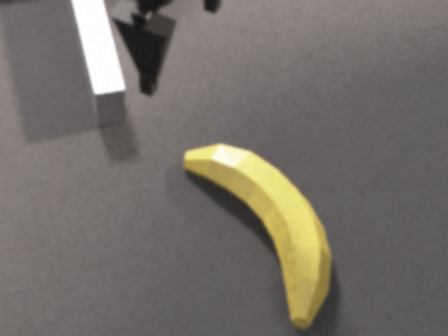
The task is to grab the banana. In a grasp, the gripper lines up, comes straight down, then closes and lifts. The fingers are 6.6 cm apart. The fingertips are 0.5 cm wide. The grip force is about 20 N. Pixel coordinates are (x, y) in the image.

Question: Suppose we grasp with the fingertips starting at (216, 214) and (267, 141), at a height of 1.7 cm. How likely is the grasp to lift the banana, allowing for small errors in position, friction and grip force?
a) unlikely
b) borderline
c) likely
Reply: b
